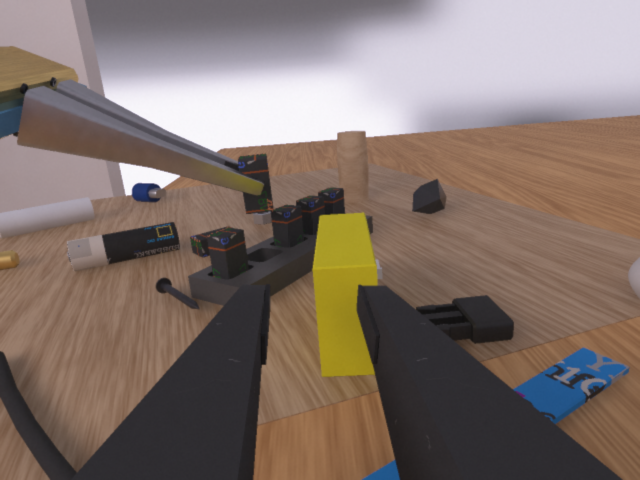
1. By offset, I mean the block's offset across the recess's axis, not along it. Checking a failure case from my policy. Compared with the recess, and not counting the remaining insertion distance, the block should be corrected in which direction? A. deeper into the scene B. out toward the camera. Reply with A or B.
B
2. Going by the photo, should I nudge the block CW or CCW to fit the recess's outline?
Nudge it 50° CCW.
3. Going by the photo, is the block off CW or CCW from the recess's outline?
It's off 50° CW.
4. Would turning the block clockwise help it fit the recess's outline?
No.
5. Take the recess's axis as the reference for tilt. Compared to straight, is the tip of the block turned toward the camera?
No
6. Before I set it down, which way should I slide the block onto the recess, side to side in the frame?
Left
